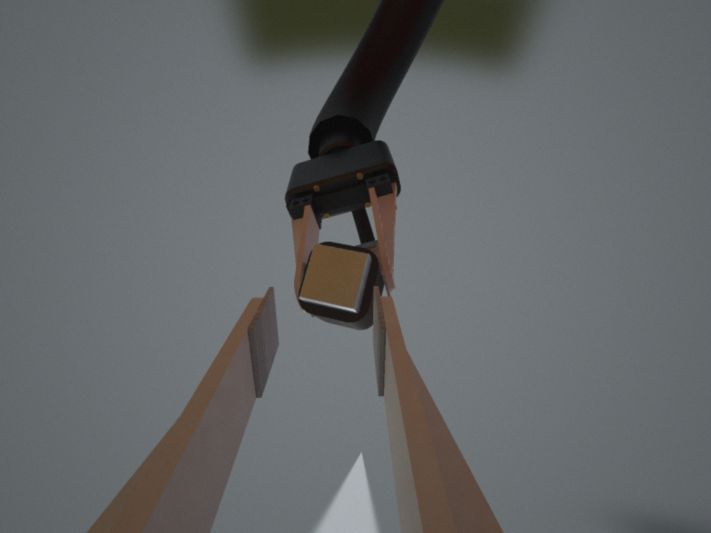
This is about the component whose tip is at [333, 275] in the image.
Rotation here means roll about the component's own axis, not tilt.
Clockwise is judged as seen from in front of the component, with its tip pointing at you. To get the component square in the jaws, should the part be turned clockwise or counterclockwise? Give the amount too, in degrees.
25.4° counterclockwise
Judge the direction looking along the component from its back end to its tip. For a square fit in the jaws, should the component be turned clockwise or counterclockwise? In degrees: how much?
25.4° clockwise
